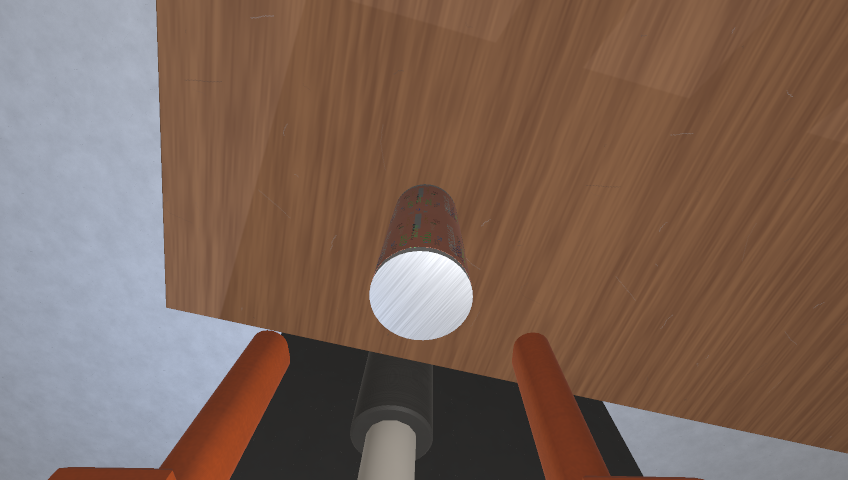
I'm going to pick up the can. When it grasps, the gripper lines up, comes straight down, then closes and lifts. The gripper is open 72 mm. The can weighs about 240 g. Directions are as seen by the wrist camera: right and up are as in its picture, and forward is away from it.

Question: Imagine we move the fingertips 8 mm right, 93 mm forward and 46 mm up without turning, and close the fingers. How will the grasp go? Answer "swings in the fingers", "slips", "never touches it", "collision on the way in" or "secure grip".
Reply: slips

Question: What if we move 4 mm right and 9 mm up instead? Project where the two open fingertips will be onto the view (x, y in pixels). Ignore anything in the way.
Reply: (301, 323) and (524, 324)

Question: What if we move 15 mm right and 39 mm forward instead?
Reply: (358, 322) and (525, 324)

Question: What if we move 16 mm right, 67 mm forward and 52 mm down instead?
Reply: (369, 412) and (511, 414)

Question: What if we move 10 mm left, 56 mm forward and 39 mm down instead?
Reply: (312, 395) and (462, 397)

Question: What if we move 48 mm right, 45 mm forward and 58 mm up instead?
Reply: (434, 190) and (595, 190)

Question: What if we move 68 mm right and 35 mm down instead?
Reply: (498, 456) and (724, 460)

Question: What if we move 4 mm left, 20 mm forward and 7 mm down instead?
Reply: (298, 351) and (487, 353)
